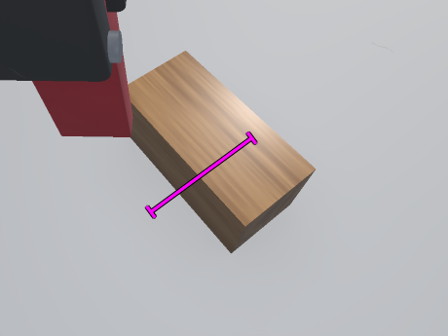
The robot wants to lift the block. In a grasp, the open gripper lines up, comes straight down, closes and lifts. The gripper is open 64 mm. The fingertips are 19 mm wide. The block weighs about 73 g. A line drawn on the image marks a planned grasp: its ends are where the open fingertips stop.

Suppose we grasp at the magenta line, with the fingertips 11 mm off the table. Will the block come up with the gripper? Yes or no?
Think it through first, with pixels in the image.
Open fingertips: (150, 211) and (251, 138)
Way in: clear.
The fingers overlap it by 27 mm from their tips.
Width at the pads: 38 mm
Once gripped, the pads press on it head-on.
Weight: about 73 g
Center of mass: (207, 149), 6 mm horizontally from the middle of where it's gripped
The pads can hold that.
Answer: Yes
